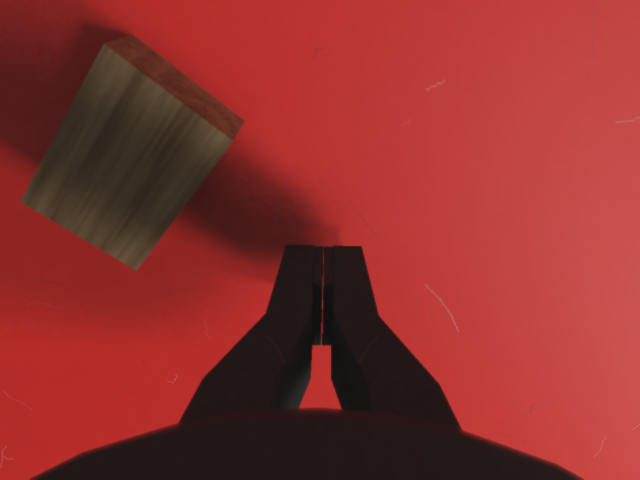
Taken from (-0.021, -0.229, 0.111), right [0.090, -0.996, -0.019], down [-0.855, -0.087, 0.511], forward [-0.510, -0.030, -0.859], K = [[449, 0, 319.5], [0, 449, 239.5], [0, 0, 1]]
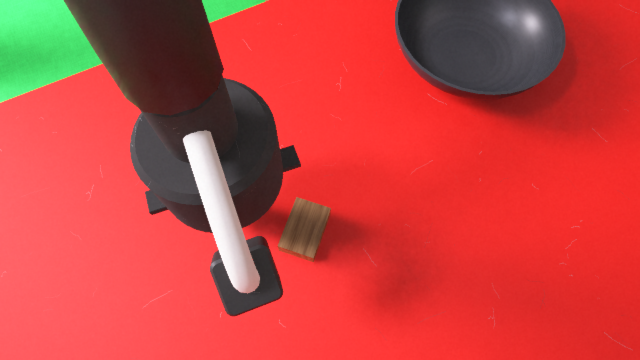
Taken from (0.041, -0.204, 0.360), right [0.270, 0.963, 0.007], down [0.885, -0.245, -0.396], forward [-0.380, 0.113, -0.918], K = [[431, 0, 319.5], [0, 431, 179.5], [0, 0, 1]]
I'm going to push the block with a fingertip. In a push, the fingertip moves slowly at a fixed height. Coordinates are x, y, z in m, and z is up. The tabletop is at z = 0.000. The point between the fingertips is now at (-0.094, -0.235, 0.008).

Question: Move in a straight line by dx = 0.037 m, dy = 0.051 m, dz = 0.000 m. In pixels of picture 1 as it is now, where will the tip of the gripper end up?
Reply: (120, 129)

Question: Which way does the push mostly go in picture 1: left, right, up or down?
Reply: left

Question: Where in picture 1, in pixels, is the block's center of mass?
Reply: (134, 160)

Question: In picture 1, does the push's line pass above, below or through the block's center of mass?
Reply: Above it

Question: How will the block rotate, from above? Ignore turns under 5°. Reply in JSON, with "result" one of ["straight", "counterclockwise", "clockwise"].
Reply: {"result": "counterclockwise"}
